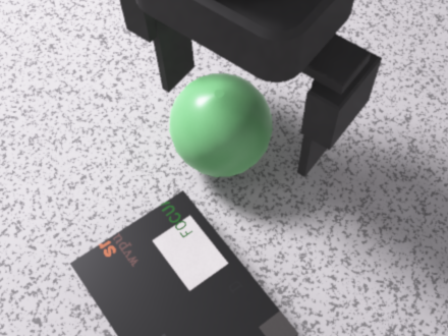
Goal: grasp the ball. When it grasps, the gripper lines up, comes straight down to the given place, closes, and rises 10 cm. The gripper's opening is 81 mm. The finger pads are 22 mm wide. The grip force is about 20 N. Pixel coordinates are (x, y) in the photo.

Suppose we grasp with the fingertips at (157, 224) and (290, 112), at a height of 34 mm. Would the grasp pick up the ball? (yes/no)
no
